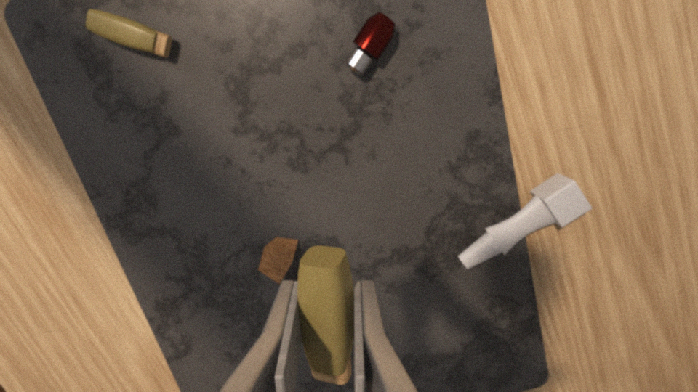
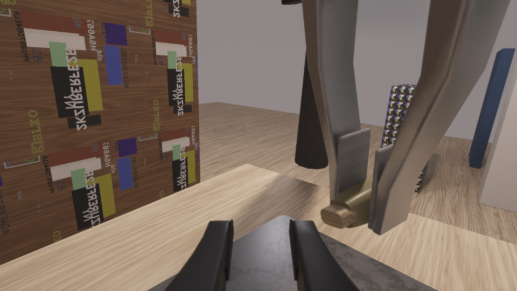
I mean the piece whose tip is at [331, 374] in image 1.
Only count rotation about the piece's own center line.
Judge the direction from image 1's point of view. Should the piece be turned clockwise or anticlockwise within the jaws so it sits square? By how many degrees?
anticlockwise, 17 degrees
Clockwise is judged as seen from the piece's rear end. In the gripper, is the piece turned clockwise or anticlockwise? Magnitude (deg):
clockwise, 17 degrees
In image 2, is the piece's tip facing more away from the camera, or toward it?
toward
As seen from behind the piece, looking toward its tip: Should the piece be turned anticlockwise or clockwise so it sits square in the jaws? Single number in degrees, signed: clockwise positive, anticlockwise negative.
-17
